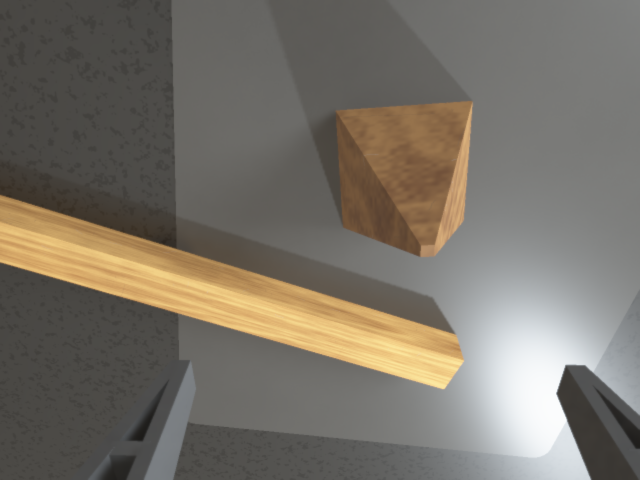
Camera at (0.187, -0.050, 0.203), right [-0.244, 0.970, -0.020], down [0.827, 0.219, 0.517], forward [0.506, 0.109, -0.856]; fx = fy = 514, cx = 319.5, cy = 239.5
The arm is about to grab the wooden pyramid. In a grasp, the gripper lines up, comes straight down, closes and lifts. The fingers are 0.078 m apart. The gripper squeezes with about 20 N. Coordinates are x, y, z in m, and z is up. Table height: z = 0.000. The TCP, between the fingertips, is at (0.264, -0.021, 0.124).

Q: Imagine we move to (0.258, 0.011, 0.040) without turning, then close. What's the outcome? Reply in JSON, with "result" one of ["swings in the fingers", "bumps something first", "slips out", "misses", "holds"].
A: {"result": "holds"}

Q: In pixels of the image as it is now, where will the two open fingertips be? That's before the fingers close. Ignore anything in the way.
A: (339, 203) and (561, 205)
